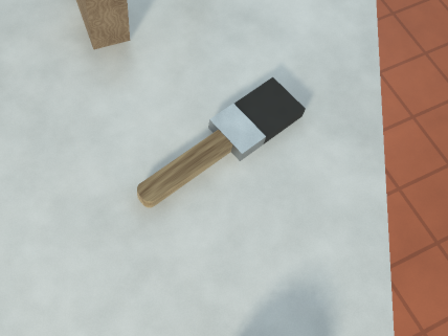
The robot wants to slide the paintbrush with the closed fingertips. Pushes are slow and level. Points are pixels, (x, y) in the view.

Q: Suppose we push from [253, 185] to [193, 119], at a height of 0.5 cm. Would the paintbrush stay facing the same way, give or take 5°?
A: No
